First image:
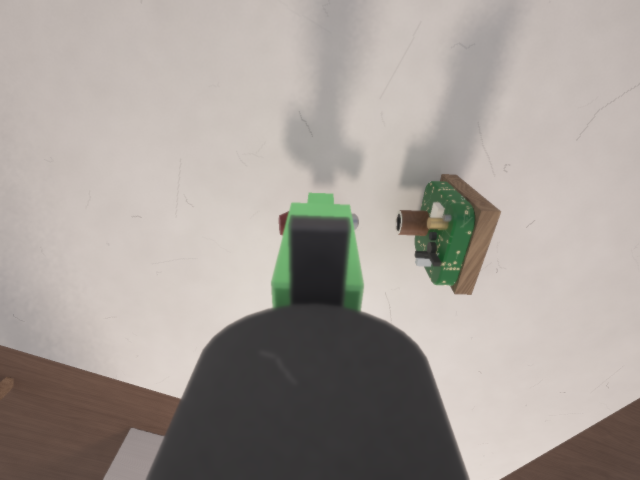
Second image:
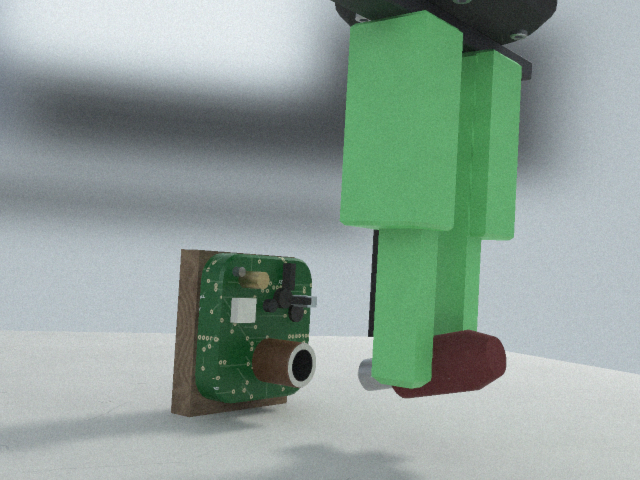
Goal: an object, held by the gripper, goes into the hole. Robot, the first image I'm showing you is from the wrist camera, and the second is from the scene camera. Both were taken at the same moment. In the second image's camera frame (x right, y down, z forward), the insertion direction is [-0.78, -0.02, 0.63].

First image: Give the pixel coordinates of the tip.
[356, 221]
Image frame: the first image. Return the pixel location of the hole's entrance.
[398, 222]
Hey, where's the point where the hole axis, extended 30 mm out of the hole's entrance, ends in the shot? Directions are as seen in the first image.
[345, 220]
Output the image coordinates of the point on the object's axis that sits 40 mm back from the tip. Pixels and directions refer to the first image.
[286, 224]
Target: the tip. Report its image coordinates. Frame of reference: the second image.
[364, 375]
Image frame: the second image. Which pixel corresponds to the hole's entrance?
[302, 365]
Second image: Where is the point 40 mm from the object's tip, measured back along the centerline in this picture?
[484, 358]
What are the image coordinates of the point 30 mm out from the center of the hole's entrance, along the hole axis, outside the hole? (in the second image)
[381, 377]
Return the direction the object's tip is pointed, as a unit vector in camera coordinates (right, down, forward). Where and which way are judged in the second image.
[-0.75, 0.22, 0.62]
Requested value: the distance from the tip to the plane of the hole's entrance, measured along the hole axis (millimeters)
23.5 mm
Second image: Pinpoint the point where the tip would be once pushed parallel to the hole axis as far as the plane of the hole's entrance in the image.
[303, 366]
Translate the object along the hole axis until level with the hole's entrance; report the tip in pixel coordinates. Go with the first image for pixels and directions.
[398, 223]
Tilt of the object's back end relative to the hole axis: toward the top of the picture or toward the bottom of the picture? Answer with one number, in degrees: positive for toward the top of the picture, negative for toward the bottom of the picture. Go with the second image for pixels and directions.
13
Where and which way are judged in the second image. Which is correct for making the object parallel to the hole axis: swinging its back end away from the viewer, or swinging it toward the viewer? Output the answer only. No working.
Away
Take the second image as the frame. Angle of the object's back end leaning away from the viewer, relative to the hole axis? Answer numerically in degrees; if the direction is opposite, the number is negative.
-4
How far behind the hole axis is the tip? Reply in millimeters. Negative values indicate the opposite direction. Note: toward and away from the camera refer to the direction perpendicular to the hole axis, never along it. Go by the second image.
0.6
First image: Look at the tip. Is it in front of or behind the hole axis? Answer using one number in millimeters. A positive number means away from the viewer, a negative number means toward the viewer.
0.5
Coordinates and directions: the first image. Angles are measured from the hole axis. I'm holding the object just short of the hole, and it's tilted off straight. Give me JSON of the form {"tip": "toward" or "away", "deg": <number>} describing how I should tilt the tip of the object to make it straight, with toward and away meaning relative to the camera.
{"tip": "toward", "deg": 13}
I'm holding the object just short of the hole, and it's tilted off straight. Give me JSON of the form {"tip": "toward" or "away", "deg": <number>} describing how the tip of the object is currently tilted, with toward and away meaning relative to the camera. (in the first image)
{"tip": "away", "deg": 13}
